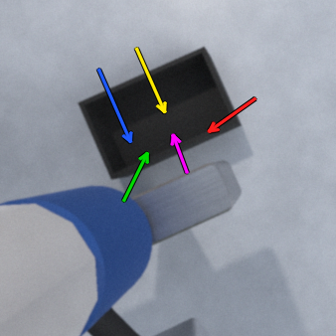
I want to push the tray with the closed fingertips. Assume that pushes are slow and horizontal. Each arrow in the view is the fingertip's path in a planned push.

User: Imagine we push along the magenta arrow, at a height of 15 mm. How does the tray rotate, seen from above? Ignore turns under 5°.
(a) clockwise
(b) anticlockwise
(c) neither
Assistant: c
